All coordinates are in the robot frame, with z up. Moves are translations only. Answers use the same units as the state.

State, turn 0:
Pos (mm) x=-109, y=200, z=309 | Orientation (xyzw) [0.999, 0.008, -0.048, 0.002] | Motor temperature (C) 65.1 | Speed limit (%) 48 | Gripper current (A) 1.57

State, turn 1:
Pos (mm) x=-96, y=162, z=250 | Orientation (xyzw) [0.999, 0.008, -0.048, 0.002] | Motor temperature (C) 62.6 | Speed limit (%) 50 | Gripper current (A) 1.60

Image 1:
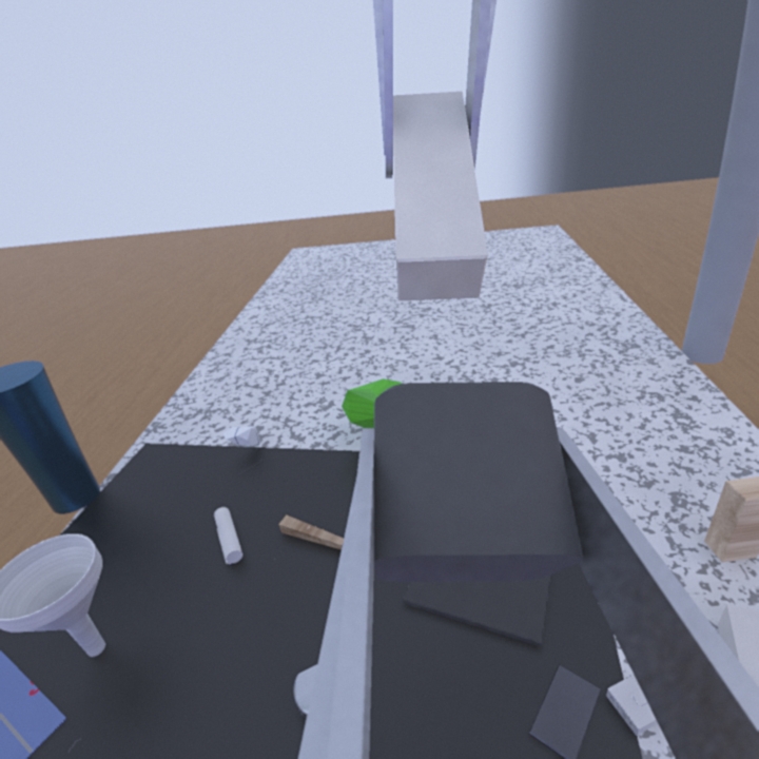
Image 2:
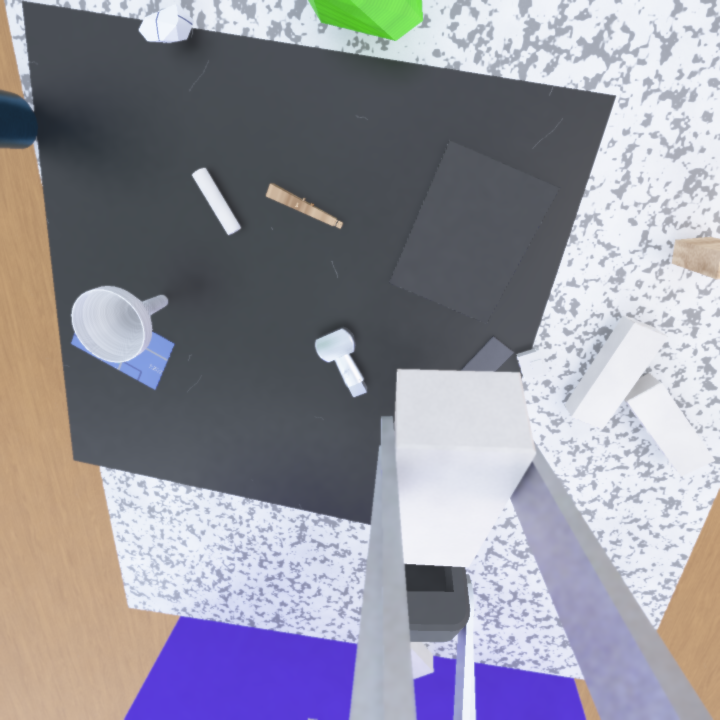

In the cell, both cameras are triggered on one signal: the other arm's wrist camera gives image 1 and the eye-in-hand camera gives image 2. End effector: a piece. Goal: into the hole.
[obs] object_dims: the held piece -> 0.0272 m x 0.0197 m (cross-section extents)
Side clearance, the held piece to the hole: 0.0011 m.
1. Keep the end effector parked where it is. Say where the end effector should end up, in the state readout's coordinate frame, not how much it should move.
x=-96, y=162, z=250
